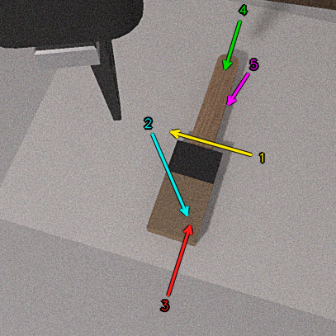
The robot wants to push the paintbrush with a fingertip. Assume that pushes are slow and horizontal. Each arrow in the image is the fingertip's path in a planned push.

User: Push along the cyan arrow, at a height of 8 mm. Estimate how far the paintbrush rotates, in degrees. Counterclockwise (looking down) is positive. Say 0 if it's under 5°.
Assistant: 16
